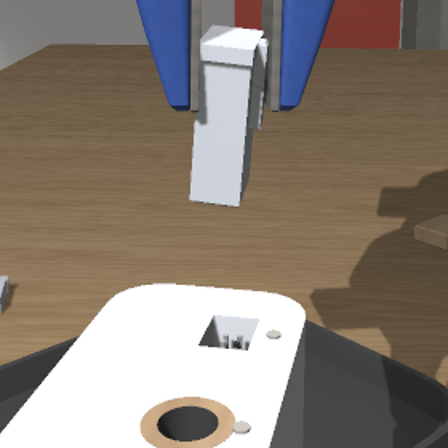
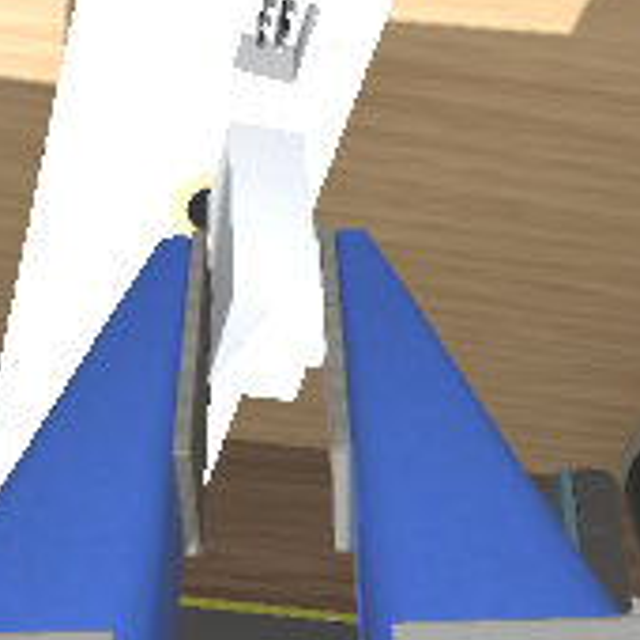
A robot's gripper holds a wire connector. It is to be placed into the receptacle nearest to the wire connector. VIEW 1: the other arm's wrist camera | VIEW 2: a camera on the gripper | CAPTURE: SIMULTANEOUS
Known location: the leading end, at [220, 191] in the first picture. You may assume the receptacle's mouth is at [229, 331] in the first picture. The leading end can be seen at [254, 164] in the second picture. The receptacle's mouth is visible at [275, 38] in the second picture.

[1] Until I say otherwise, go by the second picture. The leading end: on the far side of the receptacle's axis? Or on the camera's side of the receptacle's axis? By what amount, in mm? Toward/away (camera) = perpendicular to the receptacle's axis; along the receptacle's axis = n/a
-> 1.3 mm to the far side
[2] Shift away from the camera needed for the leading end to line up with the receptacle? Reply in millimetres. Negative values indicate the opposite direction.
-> -1.3
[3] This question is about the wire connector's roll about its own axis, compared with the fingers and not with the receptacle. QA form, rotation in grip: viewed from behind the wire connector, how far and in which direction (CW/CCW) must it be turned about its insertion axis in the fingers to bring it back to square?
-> 16° CCW
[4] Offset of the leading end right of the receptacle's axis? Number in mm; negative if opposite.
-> -1.4
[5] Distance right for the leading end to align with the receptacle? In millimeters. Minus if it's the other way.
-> 1.4
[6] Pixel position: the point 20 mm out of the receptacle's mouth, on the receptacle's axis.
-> [271, 145]
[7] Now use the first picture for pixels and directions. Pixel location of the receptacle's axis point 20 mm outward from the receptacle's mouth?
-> [230, 195]
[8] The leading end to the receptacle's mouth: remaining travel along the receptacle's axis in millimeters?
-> 21.0 mm
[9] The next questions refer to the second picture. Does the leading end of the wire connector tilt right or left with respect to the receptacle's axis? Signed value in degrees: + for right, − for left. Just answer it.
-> -4
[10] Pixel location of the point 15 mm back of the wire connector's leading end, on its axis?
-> [261, 288]
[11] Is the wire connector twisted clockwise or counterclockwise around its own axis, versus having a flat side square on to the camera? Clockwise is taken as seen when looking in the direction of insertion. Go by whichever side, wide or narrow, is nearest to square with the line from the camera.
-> clockwise
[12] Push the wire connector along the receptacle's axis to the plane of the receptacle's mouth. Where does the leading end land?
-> [260, 49]
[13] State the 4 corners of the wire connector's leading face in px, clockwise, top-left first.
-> [229, 118], [303, 129], [278, 206], [208, 196]
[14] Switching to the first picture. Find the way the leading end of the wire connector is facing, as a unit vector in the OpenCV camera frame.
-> [-0.09, 0.95, 0.29]
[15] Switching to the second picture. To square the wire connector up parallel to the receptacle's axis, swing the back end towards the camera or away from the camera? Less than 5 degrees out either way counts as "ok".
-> towards
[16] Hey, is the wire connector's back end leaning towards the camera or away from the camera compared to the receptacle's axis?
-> away
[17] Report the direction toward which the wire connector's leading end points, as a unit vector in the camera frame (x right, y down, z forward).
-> [-0.04, -0.69, 0.72]
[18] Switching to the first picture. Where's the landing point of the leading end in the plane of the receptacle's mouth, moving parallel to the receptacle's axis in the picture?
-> [220, 336]
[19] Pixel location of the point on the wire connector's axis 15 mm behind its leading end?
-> [228, 85]
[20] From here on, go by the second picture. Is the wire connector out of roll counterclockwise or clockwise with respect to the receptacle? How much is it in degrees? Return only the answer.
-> 3 degrees counterclockwise
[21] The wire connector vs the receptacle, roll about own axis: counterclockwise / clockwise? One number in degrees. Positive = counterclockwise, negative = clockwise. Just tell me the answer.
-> 3
